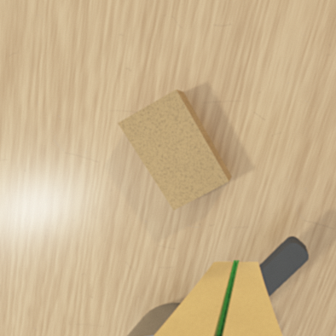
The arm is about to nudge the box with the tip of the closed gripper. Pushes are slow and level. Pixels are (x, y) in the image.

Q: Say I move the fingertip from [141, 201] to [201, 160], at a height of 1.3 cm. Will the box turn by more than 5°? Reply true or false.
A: true
